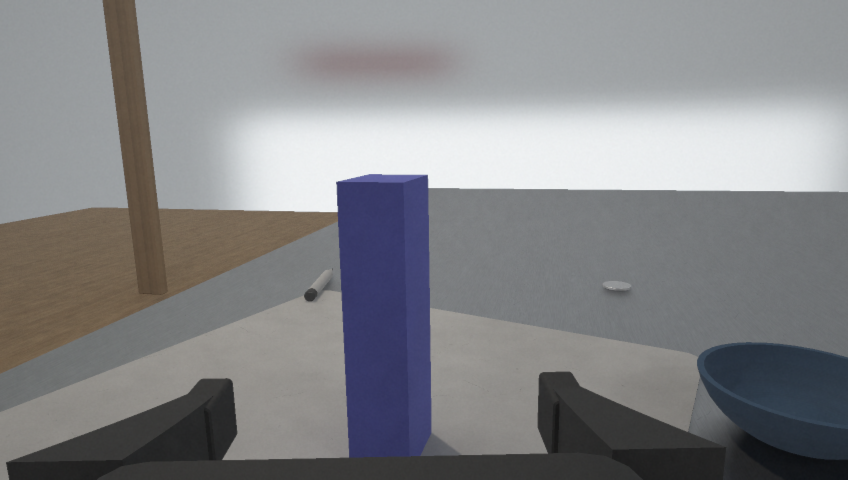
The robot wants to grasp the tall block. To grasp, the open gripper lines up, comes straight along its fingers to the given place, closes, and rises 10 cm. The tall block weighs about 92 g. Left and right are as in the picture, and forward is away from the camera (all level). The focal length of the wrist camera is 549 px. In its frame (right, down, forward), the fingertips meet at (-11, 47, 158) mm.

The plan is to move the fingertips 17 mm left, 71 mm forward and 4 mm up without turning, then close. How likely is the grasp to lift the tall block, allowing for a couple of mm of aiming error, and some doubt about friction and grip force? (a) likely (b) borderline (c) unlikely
a

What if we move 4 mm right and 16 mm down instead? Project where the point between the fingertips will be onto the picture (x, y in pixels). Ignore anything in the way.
(401, 453)

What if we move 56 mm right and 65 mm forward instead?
(536, 322)
